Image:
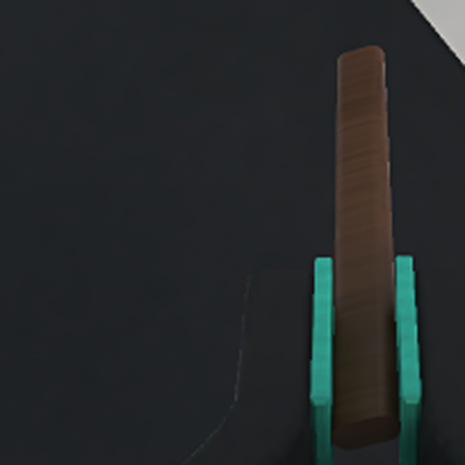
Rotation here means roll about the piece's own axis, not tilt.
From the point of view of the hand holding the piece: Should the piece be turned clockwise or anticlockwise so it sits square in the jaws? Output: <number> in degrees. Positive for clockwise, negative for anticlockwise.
19
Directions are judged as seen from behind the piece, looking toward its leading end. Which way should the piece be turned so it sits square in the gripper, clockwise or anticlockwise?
Clockwise
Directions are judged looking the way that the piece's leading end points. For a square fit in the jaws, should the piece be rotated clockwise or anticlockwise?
Clockwise
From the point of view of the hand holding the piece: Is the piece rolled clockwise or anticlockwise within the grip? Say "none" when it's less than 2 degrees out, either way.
Anticlockwise
